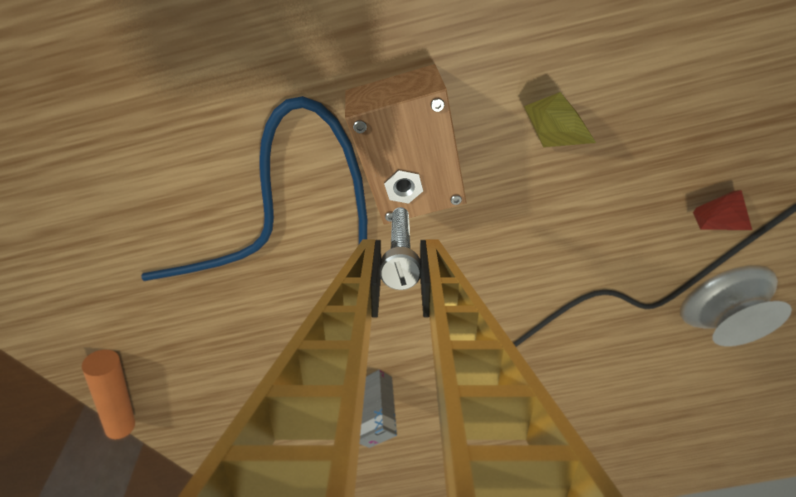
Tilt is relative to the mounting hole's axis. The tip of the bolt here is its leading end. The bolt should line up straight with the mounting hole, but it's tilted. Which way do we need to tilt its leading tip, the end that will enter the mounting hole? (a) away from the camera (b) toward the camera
b
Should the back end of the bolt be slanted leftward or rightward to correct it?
It should be slanted rightward.
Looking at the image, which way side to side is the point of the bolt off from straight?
Right
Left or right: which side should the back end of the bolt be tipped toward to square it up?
Right
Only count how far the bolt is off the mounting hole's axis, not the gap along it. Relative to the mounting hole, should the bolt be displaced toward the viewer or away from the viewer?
Away from the viewer
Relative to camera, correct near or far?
Far
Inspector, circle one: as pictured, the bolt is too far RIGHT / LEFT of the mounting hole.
Left
